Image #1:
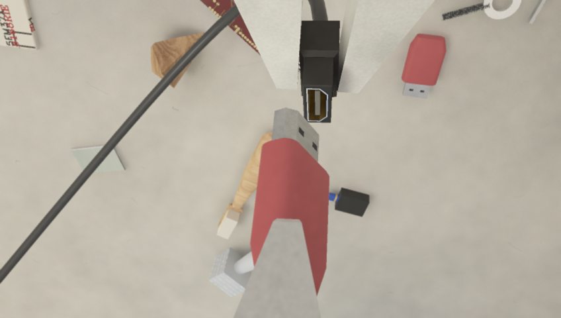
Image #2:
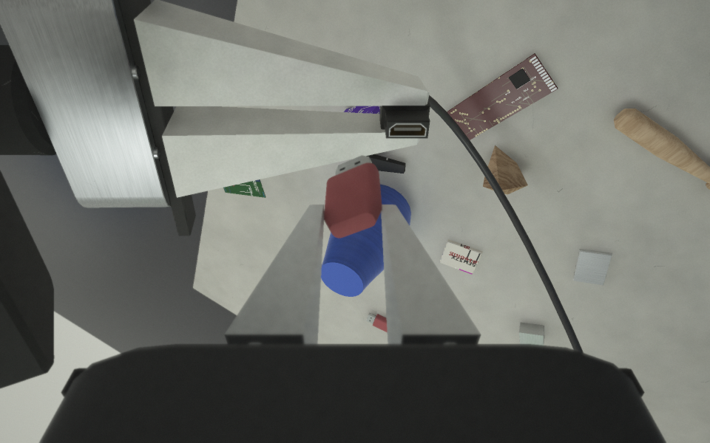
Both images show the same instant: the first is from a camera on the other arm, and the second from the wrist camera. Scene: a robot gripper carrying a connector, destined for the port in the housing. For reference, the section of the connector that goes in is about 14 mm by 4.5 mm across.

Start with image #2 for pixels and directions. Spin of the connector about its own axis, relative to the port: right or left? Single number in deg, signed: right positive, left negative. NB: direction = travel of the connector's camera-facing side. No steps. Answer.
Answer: -26.1
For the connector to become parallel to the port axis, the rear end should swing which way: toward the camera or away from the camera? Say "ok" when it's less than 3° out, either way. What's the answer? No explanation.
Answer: ok
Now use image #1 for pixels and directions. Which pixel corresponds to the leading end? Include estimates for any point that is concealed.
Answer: (300, 124)
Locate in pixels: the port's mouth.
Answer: (317, 105)
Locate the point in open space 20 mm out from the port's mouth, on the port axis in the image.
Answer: (313, 167)
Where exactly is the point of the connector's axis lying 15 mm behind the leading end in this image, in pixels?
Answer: (295, 186)
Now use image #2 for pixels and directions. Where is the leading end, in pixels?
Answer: (352, 164)
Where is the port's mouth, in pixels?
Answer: (407, 130)
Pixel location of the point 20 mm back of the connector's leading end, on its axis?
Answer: (352, 196)
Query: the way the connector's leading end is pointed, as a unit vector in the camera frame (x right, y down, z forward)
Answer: [0.00, -0.64, 0.77]
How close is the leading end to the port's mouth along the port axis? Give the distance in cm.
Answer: 2.22 cm
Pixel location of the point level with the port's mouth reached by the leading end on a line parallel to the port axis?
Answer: (352, 136)
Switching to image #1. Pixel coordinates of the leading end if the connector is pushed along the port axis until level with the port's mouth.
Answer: (305, 48)
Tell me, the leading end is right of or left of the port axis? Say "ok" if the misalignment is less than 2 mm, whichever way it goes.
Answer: left
